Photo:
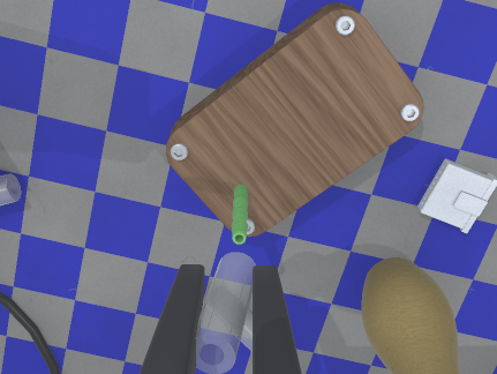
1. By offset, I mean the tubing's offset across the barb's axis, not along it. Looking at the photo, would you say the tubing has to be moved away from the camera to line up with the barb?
Yes
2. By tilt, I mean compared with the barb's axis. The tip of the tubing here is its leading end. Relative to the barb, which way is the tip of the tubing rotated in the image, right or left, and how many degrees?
Right, 8 degrees
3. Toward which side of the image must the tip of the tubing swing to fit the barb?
Left
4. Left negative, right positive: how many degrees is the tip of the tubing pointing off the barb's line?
8°
